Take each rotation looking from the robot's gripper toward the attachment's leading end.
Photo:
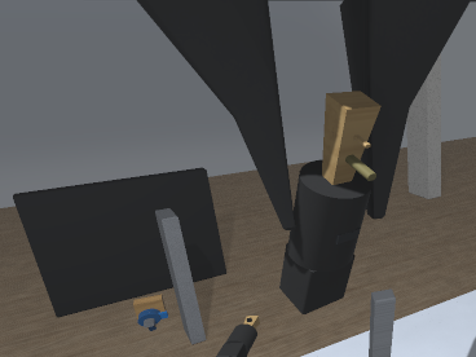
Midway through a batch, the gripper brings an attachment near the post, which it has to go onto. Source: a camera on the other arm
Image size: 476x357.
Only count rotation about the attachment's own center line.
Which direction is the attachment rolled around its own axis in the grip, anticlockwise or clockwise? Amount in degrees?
26° anticlockwise
